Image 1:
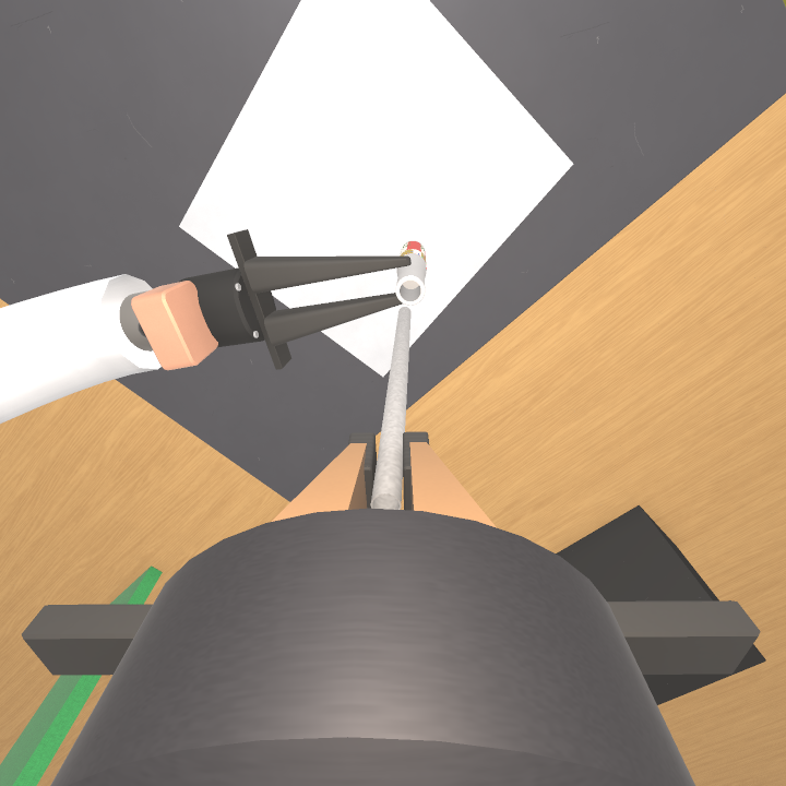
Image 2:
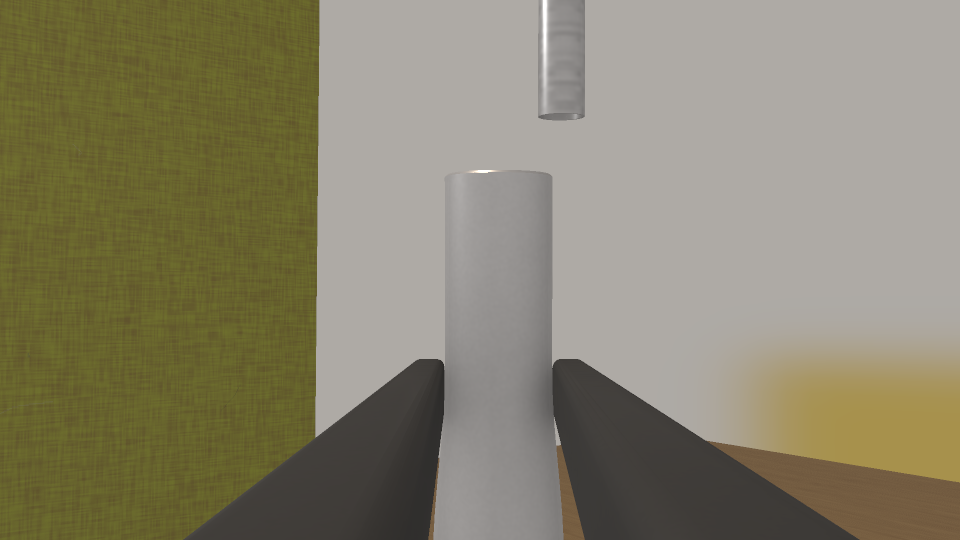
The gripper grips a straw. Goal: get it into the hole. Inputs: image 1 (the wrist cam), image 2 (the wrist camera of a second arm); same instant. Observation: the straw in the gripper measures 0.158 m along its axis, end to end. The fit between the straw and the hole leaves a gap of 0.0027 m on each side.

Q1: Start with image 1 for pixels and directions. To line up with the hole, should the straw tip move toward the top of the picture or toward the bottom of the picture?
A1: up

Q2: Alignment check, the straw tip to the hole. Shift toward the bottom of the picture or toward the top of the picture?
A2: up

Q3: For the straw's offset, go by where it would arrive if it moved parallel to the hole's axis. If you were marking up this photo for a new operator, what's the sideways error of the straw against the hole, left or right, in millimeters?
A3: Left, 3 mm
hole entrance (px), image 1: x=410, y=290
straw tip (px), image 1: x=404, y=312
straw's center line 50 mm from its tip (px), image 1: x=401, y=343
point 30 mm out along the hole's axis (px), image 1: x=409, y=304
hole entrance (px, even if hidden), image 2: x=498, y=175
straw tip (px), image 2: x=561, y=116
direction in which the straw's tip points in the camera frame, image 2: [0.00, 1.00, 0.01]
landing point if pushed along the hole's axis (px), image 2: x=561, y=172
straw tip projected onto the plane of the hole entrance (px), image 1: x=405, y=308

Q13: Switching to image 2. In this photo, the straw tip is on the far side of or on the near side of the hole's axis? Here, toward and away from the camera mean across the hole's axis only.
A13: near side
